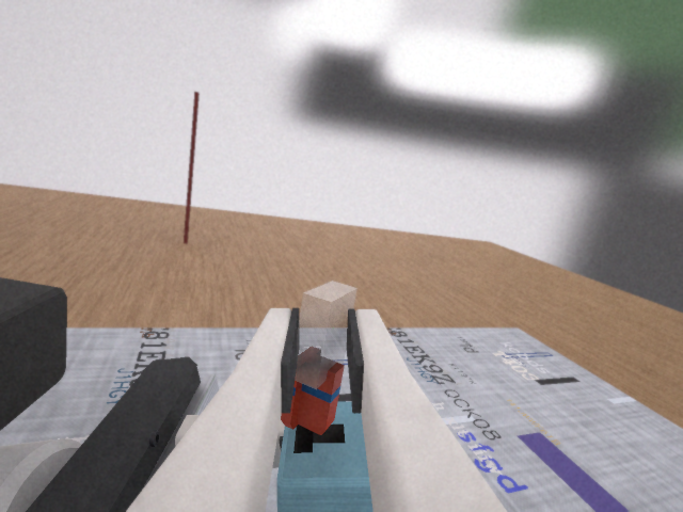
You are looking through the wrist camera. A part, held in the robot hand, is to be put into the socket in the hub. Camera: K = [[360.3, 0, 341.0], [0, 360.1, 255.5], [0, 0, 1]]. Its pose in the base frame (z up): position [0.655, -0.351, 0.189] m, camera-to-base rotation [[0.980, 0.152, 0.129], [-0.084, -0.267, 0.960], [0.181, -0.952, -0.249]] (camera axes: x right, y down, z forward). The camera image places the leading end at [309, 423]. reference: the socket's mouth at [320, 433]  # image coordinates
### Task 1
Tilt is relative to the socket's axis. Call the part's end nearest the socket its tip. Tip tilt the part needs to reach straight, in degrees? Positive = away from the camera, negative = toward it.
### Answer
+3°
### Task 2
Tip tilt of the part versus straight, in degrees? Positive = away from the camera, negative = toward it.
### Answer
-3°
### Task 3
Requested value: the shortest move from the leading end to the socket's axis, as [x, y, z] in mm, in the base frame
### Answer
[3.1, 0.3, 0.5]
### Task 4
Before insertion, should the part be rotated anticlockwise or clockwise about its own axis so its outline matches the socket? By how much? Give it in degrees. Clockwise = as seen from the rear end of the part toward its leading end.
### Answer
28° anticlockwise
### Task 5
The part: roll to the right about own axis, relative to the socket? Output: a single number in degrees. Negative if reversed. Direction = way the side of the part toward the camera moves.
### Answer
-28
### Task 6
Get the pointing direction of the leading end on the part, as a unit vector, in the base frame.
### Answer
[0.01, -0.04, -1.00]
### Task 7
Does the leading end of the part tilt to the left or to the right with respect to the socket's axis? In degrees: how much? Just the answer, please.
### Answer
8° left
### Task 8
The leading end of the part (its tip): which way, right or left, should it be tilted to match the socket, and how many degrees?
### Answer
Right, 8°
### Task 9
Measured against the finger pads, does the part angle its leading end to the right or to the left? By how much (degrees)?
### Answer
8° left
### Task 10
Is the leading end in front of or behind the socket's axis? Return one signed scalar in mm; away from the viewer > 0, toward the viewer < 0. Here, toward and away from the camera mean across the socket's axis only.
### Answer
-0.4
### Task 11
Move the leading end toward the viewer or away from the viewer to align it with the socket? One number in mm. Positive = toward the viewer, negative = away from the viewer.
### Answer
-0.4
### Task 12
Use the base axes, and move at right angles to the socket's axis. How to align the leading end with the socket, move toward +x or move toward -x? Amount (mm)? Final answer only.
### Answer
3.1 mm +x
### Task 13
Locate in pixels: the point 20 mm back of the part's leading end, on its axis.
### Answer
[319, 361]
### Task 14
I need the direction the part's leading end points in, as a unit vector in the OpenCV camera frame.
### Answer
[-0.16, 0.96, 0.21]
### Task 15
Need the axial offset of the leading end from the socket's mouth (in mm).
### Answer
4.0
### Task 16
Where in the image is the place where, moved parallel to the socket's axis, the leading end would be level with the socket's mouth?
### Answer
[309, 434]
